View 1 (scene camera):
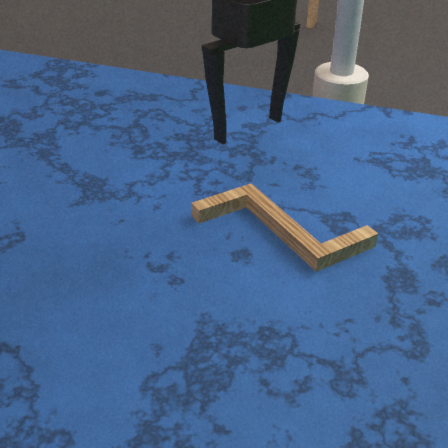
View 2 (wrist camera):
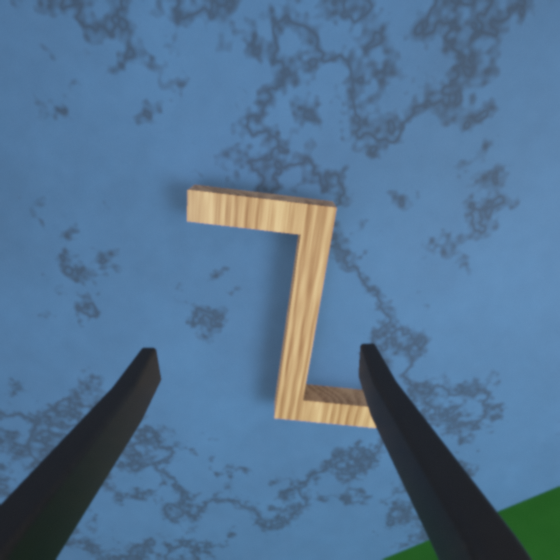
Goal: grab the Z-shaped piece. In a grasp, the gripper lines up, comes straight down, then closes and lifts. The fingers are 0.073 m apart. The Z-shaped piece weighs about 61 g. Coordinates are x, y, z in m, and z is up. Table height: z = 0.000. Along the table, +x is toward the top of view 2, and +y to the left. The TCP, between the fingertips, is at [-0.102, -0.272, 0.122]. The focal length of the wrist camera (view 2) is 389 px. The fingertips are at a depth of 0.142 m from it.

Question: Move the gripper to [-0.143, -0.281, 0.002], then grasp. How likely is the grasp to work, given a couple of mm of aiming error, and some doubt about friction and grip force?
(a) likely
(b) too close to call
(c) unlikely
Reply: a

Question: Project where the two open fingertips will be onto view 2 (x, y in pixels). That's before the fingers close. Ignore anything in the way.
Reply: [228, 314] and [334, 311]

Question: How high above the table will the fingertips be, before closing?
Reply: 0.002 m

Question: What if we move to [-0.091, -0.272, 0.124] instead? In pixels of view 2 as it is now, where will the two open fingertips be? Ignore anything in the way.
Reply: [153, 342] and [362, 338]

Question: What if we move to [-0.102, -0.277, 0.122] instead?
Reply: [172, 364] and [373, 361]
